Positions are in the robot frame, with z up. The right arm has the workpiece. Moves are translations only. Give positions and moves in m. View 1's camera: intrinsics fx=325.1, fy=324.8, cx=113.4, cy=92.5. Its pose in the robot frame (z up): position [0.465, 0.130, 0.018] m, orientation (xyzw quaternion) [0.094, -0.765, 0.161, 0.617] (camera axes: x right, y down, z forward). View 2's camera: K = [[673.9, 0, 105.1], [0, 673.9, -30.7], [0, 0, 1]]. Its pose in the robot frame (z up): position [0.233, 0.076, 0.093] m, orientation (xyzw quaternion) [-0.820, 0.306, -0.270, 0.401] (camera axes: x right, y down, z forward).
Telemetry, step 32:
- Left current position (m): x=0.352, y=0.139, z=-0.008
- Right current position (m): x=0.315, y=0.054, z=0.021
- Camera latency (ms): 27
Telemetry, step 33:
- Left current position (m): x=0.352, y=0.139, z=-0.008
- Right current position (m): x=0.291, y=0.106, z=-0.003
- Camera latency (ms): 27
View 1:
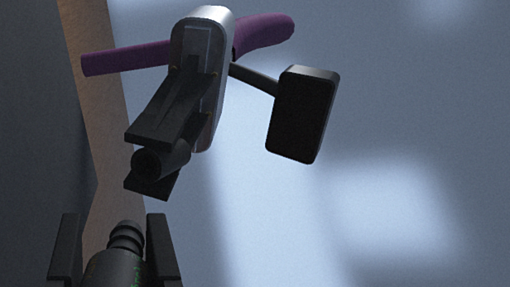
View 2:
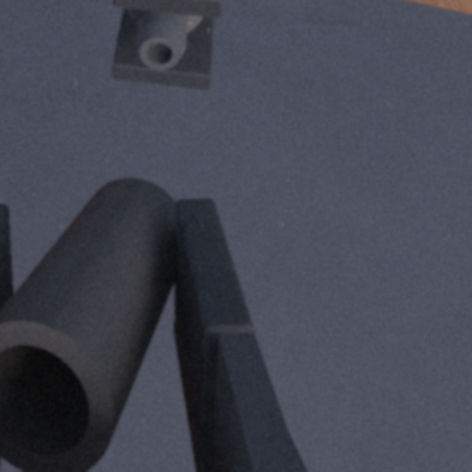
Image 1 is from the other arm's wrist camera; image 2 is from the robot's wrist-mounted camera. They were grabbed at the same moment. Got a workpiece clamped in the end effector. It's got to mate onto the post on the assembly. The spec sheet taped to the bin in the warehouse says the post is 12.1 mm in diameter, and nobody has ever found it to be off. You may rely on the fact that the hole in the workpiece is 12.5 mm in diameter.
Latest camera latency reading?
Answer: 27 ms

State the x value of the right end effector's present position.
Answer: 0.291

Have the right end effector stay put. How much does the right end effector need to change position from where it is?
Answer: x=0.000, y=0.000, z=0.000

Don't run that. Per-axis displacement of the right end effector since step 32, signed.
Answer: x=-0.024, y=0.052, z=-0.024

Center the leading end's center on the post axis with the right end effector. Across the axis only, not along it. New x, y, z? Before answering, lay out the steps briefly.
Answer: Now at x=0.291, y=0.106, z=-0.003
Move by x=0.000, y=0.000, z=-0.002
x: 0.291 + 0.000 = 0.291
y: 0.106 + 0.000 = 0.106
z: -0.003 - 0.002 = -0.005
=> x=0.291, y=0.106, z=-0.005
